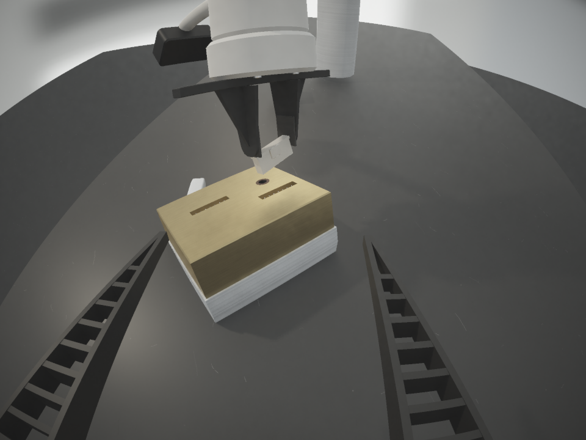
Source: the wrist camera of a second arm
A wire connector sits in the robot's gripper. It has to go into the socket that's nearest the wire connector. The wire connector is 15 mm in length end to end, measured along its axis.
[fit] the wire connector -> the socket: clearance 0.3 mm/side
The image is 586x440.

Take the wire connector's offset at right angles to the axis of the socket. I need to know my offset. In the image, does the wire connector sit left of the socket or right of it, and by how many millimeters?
Right of it, 2 mm
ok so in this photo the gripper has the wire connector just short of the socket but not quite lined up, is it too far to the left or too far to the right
too far to the right
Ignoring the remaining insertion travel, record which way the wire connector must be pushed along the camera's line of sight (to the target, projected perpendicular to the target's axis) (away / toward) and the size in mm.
Toward, 3 mm
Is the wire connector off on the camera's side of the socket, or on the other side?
the other side
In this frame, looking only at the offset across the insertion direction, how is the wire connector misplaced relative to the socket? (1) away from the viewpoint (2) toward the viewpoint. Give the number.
1
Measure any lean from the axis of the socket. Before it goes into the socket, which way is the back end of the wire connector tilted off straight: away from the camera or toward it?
The back end is tilted 5° toward the camera.
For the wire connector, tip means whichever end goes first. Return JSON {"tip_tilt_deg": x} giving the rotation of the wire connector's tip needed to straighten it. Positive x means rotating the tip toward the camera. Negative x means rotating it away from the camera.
{"tip_tilt_deg": 5}
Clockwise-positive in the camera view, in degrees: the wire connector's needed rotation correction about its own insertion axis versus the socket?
10°
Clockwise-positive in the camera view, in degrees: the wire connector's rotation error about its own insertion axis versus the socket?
-10°
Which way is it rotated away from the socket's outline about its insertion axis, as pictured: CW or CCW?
CCW
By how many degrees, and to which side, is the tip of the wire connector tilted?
7° to the right
